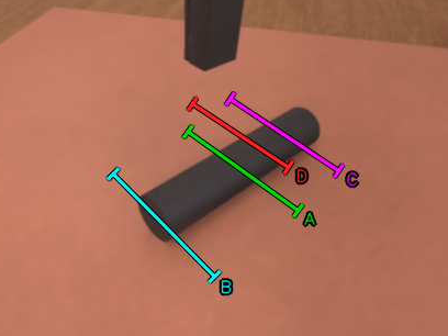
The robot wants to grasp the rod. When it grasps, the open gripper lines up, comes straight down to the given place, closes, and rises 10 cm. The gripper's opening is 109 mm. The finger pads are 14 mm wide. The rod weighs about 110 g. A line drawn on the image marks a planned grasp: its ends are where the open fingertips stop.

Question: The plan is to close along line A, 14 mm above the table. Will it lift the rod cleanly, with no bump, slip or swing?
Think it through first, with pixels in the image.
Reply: Open fingertips: (188, 131) and (298, 210)
Way in: clear.
The fingers overlap it by 19 mm from their tips.
Width at the pads: 32 mm
Once gripped, the pads press on it head-on.
Weight: about 110 g
Center of mass: (237, 166), 2 mm horizontally from the middle of where it's gripped
The pads can hold that.
Answer: Yes.
